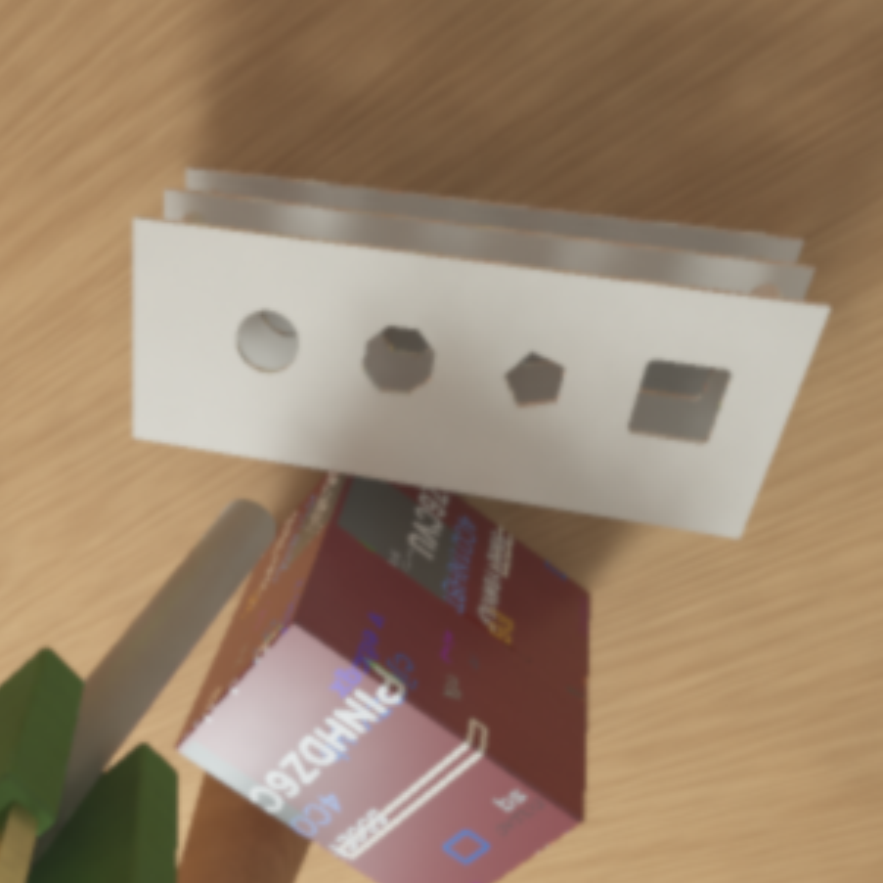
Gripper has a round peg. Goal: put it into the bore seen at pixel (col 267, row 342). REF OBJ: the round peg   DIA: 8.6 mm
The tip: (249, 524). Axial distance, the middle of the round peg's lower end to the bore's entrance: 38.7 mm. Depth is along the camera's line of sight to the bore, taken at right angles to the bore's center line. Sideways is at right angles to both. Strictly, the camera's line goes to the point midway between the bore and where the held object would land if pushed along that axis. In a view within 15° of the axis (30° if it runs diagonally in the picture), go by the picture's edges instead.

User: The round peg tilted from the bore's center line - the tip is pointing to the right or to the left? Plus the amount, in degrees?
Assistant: right, 7°

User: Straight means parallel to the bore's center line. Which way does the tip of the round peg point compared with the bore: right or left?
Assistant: Right

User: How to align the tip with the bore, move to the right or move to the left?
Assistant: left

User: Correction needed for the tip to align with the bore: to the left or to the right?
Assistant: left

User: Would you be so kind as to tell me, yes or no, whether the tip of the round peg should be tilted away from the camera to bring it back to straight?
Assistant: Yes

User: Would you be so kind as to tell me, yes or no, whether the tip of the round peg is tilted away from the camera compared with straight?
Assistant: No

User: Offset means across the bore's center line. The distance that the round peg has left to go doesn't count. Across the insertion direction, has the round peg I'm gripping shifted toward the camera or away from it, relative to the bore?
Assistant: It has shifted away from the camera.

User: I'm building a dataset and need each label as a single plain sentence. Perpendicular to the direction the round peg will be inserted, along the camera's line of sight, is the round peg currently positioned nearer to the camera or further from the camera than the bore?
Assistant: It is positioned further from the camera.
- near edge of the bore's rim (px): (281, 314)
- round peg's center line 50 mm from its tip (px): (76, 747)
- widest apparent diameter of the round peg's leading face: 58 px
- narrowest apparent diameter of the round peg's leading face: 44 px
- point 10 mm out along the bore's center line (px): (253, 365)
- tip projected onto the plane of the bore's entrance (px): (303, 412)
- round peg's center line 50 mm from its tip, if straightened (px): (143, 743)
